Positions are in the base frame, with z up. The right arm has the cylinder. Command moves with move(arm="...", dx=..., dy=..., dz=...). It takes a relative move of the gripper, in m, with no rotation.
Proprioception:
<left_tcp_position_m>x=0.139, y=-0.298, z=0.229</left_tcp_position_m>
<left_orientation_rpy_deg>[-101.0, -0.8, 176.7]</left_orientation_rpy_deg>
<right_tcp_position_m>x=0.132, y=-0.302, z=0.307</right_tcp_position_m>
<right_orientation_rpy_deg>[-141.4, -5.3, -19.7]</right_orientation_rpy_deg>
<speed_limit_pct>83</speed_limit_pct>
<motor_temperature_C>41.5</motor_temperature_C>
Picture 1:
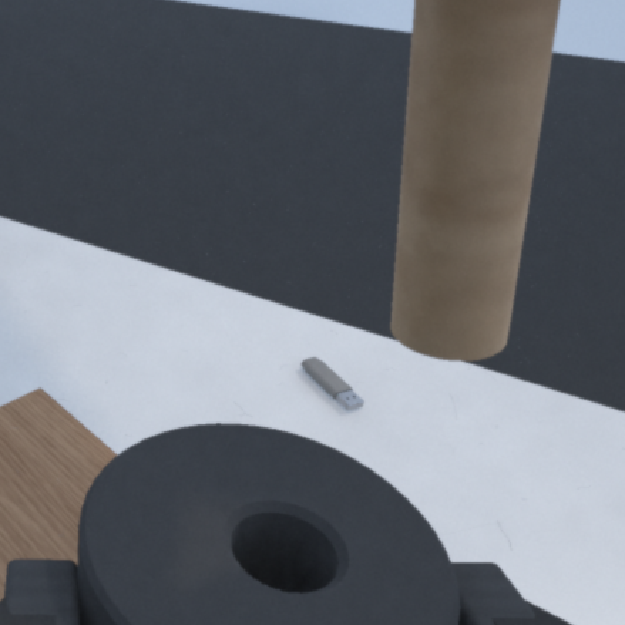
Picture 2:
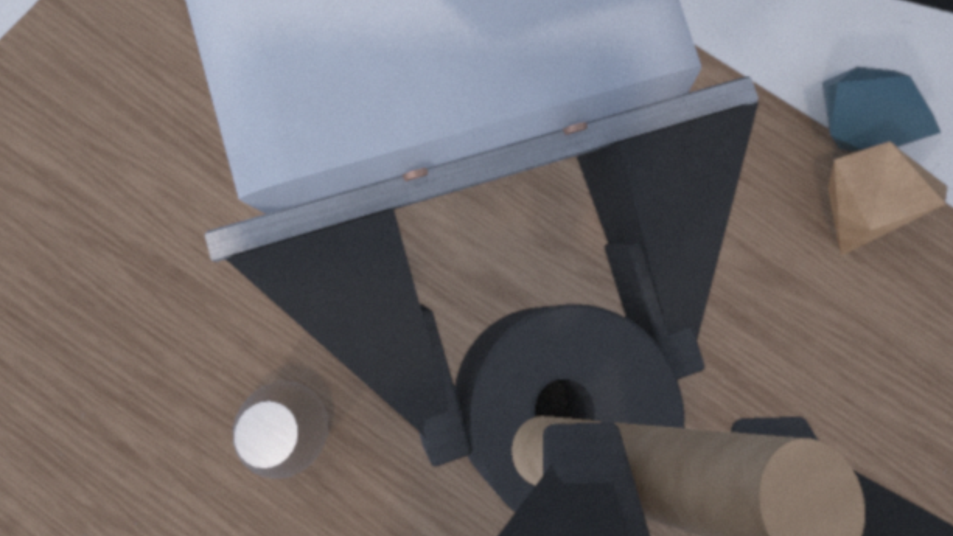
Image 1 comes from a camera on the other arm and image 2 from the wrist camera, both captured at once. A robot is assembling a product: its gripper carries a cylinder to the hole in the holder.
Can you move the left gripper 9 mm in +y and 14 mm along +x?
move(arm="left", dx=0.014, dy=0.009, dz=0.000)
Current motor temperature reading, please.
41.5 C
